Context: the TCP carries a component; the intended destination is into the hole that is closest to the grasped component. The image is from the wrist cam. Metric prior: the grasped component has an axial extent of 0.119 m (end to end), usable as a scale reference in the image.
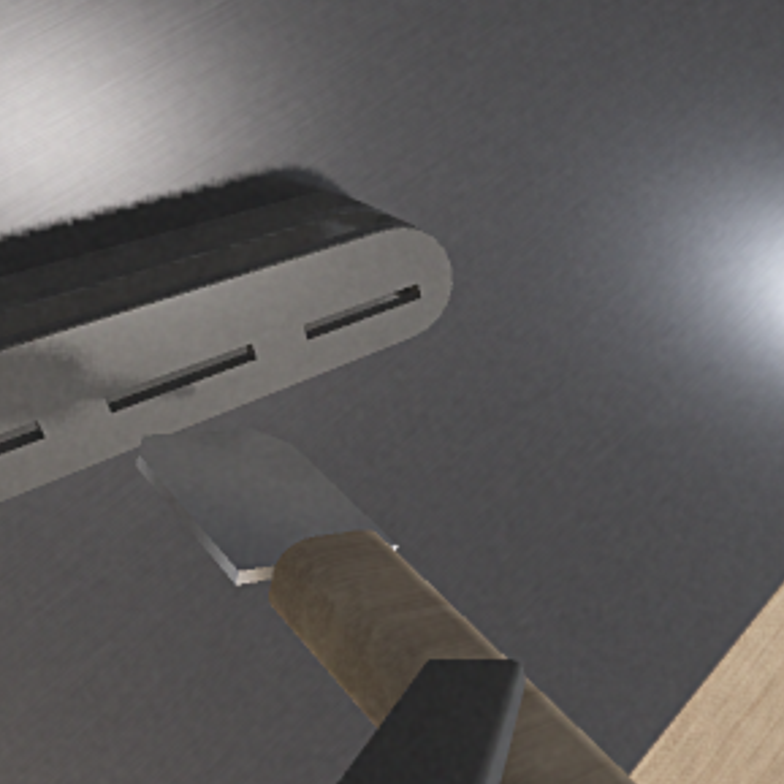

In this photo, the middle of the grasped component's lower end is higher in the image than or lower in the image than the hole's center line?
lower

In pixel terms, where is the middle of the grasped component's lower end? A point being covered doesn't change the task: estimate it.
[199, 434]

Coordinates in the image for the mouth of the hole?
[184, 376]

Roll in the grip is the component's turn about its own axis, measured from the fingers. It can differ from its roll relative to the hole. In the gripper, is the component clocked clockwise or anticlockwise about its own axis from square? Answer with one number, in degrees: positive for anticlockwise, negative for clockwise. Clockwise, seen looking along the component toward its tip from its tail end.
-23.9

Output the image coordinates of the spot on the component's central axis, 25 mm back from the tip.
[260, 499]

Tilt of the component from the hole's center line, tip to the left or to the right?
right

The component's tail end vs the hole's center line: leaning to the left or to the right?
left

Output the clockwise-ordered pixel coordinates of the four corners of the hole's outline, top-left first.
[103, 396], [252, 343], [257, 359], [111, 413]

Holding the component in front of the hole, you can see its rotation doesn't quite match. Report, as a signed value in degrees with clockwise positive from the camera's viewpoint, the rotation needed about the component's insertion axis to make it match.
-23.8 degrees

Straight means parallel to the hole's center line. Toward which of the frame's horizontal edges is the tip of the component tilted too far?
Toward the top edge

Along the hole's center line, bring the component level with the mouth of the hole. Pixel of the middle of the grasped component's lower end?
[161, 404]

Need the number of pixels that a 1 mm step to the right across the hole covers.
6.0

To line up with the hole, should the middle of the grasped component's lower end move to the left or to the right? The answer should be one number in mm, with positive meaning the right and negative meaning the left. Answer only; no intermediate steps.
5
